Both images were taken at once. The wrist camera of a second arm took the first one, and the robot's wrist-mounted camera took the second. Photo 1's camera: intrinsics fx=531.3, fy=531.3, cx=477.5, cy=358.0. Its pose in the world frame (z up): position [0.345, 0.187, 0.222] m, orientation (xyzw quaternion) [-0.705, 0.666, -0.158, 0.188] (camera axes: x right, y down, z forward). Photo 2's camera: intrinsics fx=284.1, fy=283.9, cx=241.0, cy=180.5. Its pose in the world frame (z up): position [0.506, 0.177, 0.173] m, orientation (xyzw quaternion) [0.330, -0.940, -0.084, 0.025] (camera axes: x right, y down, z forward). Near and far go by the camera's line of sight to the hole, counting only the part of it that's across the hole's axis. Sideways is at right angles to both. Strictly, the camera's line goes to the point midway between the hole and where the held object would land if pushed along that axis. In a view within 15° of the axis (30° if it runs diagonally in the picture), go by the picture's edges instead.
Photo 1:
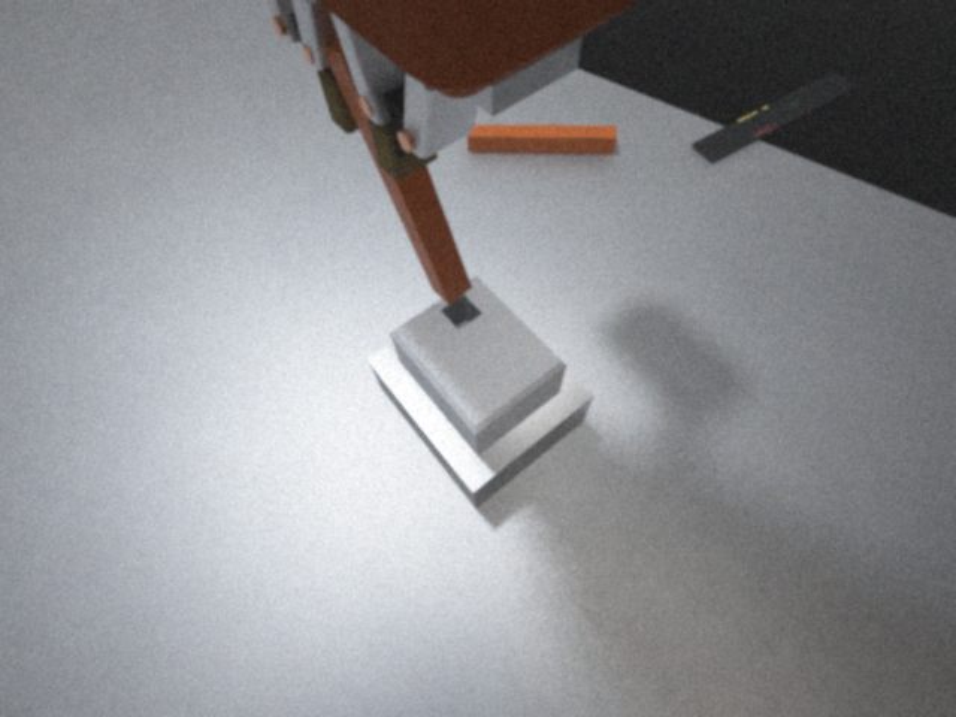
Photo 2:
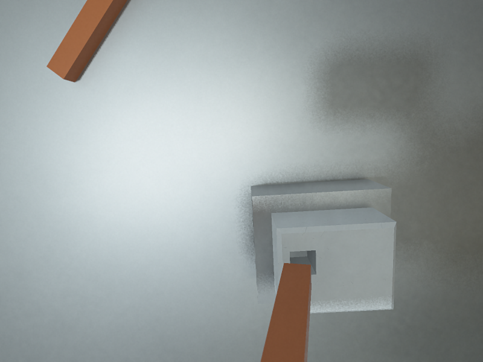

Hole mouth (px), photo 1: (461, 311)
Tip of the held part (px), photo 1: (452, 289)
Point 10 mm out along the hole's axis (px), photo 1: (459, 296)
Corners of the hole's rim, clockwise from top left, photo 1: (440, 310), (464, 294), (482, 313), (458, 330)
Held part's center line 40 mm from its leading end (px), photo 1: (413, 195)
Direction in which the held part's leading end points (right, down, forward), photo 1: [0.25, 0.59, 0.77]
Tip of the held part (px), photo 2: (297, 275)
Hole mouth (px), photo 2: (303, 263)
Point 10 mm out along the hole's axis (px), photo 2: (308, 274)
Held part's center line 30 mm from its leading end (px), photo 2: (289, 333)
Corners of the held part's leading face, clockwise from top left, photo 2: (283, 262), (310, 264), (311, 288), (285, 285)
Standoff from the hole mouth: 0.0098 m
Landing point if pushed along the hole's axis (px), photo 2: (293, 263)
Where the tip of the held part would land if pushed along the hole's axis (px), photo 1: (454, 304)

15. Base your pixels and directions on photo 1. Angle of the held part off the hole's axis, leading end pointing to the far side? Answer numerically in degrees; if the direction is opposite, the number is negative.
-11

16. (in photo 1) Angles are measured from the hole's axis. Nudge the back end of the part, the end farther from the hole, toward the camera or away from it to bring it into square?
Toward the camera

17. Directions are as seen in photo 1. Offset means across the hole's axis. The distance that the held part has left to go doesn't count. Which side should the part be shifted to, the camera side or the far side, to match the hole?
The camera side, 3.4 mm.

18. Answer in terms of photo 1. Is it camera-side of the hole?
No.

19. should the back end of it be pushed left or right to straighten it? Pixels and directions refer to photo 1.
right

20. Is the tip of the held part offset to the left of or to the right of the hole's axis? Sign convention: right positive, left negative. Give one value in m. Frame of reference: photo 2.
-0.0039

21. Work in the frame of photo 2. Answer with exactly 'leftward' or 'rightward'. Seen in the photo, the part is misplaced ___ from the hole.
leftward
